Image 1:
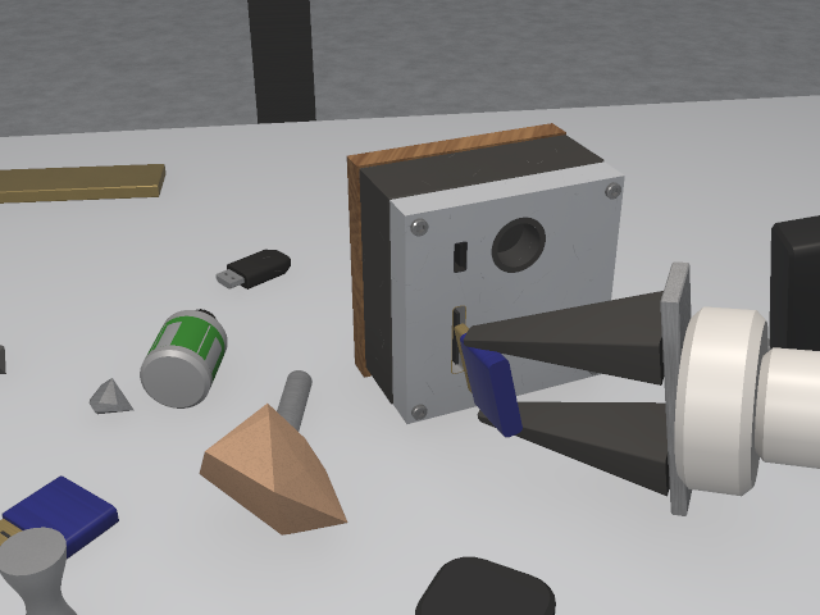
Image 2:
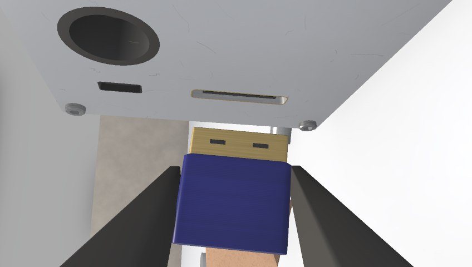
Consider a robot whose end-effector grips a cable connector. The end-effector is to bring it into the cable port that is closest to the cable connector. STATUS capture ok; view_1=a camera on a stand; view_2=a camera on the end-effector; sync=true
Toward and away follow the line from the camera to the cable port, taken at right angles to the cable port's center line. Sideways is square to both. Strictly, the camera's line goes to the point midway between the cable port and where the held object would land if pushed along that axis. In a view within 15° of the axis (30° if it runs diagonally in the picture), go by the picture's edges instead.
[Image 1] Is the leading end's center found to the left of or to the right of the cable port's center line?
Left
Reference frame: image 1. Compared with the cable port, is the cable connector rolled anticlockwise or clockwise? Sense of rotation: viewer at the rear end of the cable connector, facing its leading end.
Anticlockwise
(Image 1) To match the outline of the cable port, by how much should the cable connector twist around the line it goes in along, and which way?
Clockwise, 10.9°.
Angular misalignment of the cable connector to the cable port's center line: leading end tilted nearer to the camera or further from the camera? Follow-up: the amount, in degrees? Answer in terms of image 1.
5.6° further
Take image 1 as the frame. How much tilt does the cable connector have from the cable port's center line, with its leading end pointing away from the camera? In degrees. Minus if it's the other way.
5.6
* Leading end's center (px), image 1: x=466, y=357
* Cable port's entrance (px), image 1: x=458, y=340
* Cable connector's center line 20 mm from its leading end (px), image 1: x=487, y=379
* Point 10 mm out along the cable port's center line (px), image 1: x=468, y=352
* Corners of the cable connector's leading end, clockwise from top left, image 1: x=453, y=326, x=464, y=322, x=478, y=386, x=468, y=391
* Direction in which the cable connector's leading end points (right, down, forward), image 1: [-0.36, -0.38, 0.85]
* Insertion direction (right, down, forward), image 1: [-0.39, -0.46, 0.79]
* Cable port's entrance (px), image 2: x=239, y=97
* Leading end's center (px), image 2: x=240, y=133
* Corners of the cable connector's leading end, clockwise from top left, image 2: x=192, y=126, x=288, y=135, x=286, y=139, x=194, y=131
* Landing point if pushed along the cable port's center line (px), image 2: x=240, y=100
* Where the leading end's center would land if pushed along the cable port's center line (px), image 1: x=453, y=342
